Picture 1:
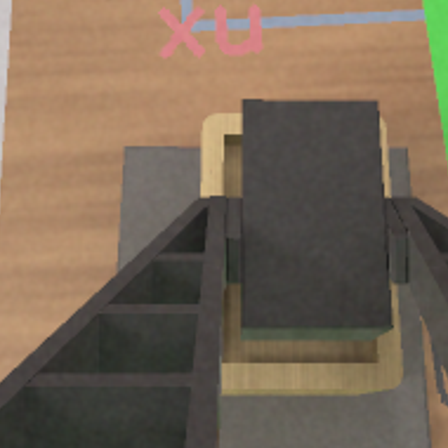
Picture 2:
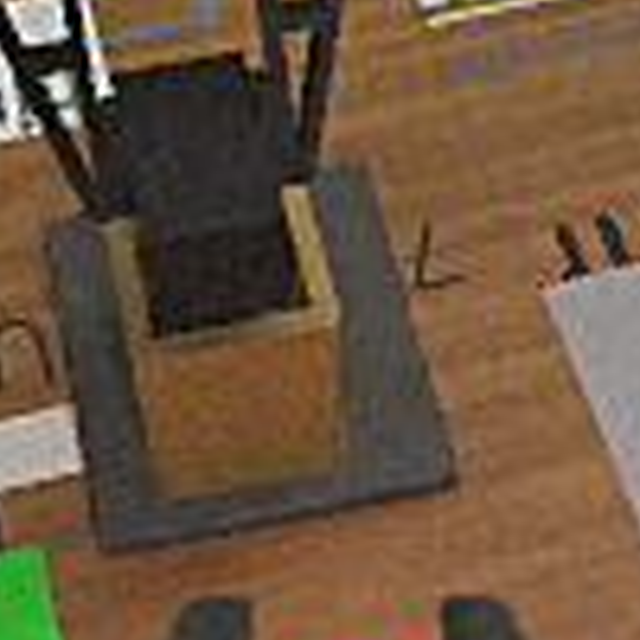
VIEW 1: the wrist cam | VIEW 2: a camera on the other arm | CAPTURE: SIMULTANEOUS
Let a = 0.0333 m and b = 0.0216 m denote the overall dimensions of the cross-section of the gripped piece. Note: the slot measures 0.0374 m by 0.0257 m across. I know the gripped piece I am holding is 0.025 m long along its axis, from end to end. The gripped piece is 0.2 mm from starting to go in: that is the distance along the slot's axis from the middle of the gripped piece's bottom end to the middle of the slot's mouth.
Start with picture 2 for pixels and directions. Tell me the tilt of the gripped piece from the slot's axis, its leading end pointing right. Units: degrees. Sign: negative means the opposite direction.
0
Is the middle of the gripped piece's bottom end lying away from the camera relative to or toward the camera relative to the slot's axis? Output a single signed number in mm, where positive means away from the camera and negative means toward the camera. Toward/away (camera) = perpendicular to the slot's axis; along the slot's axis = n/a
-1.3
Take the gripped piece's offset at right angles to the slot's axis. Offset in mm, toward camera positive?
1.3 mm
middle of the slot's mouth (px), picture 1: (296, 242)
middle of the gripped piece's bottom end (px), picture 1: (303, 235)
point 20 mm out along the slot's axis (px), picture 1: (304, 221)
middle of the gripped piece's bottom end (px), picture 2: (205, 235)
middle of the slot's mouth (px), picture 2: (210, 228)
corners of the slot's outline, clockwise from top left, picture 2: (115, 154), (265, 126), (312, 307), (151, 339)
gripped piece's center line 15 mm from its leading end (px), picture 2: (198, 179)
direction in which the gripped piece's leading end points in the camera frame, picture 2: [0.01, 0.59, 0.81]
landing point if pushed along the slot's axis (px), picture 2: (205, 236)
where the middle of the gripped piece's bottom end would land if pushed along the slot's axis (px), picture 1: (303, 235)
